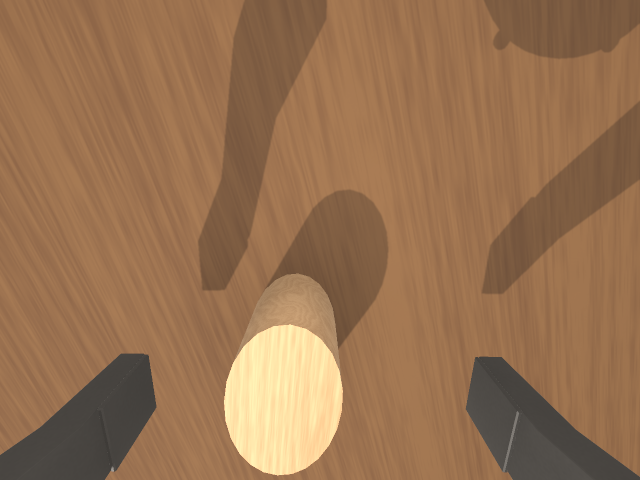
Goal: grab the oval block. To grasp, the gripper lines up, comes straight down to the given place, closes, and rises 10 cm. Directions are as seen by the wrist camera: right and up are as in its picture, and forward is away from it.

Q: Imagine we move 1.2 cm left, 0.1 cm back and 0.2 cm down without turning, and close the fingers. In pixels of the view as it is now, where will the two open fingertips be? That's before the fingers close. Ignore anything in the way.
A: (116, 387) and (436, 390)

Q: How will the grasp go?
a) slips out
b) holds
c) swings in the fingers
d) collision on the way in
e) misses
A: b
